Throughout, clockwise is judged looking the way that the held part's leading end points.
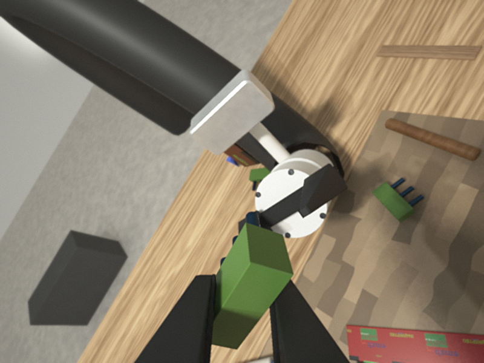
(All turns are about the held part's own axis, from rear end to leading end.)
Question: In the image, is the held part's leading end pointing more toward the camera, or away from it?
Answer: Away
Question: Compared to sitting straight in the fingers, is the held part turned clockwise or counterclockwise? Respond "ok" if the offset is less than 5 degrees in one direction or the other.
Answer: Clockwise
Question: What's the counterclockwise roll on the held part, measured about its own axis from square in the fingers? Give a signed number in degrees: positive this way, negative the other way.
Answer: -25
